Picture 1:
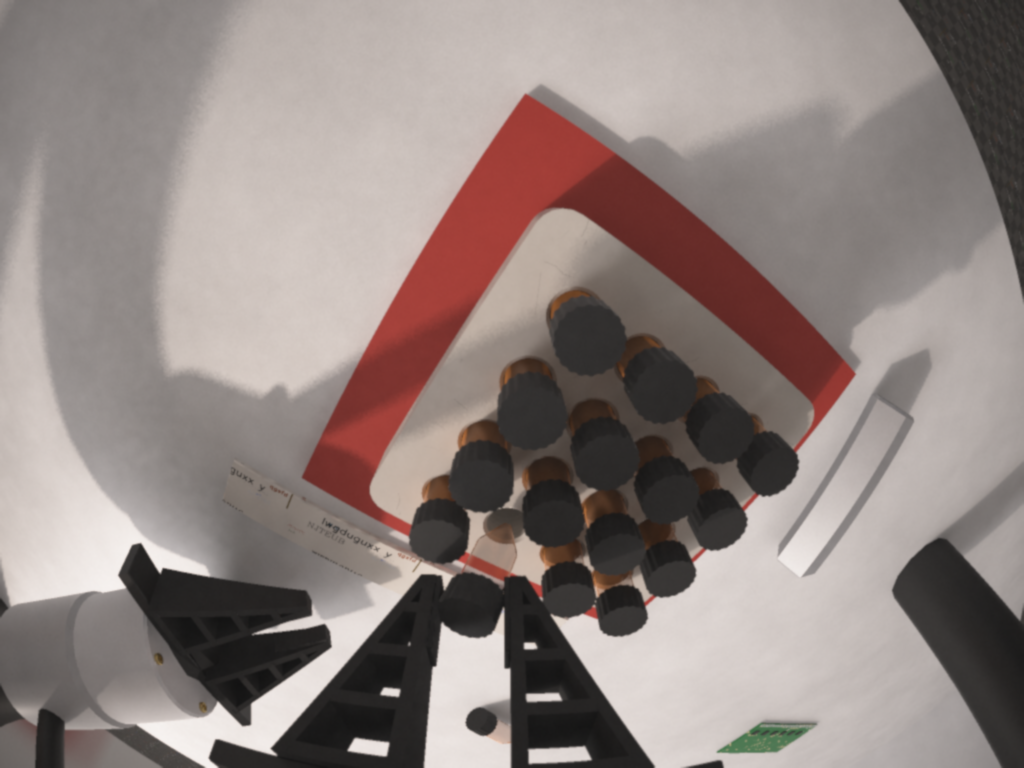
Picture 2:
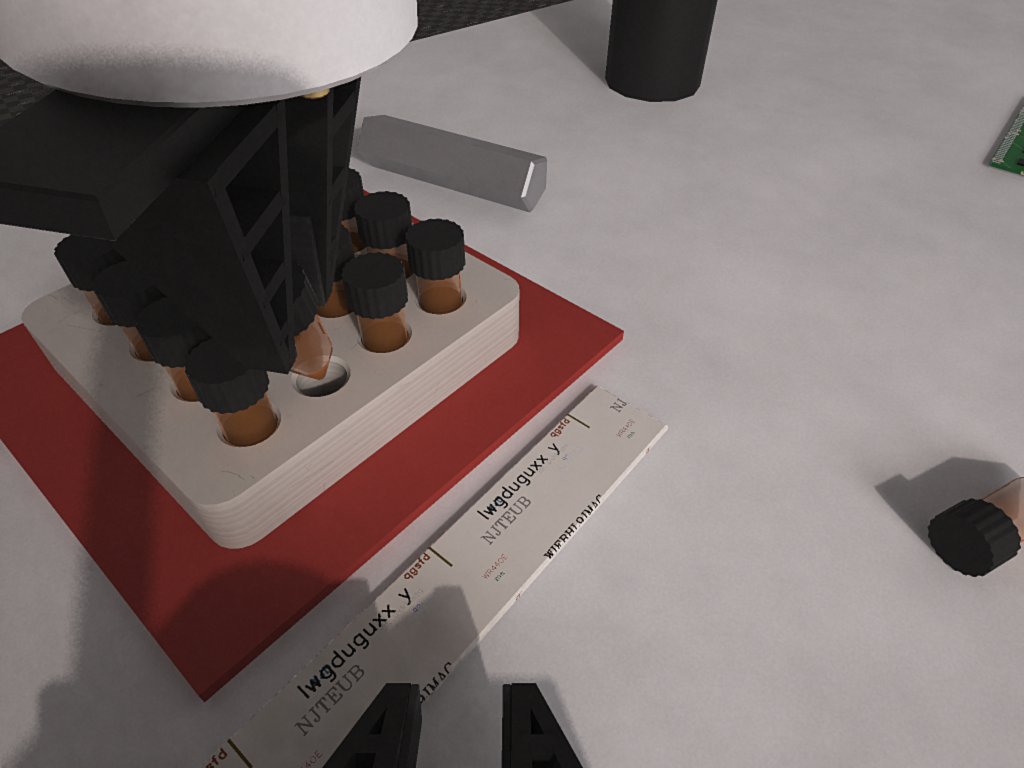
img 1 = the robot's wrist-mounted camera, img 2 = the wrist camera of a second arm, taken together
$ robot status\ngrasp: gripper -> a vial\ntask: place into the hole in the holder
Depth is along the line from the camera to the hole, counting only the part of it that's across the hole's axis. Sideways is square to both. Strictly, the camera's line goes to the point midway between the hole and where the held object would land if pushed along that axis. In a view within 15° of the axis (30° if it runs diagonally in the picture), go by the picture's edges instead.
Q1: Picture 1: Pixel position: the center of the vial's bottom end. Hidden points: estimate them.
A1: (506, 527)
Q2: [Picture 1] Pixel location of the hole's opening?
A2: (507, 526)
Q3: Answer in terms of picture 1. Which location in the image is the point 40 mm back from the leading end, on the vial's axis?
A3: (465, 618)
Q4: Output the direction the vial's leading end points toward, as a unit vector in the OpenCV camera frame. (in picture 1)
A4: [0.27, -0.36, 0.89]
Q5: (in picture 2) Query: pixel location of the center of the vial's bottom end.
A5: (319, 374)
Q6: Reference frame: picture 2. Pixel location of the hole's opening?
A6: (320, 375)
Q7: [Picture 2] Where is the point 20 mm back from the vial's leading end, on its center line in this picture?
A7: (296, 334)
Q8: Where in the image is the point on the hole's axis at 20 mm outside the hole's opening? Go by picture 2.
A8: (305, 319)
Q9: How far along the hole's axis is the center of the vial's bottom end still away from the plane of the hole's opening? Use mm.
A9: 0.6 mm
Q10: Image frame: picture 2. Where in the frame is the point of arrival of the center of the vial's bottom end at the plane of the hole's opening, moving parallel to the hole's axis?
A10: (320, 376)
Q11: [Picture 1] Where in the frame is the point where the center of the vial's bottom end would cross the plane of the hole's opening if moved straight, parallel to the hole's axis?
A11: (506, 525)
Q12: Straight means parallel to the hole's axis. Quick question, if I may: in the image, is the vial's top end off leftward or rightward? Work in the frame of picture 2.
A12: It is off 8° leftward.
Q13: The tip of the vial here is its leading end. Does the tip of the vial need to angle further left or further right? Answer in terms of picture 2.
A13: Further left
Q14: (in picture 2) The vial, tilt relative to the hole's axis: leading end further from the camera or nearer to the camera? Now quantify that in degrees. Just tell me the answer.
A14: Further, 14 degrees
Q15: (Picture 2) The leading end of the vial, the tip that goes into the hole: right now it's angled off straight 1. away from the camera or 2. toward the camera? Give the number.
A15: 1
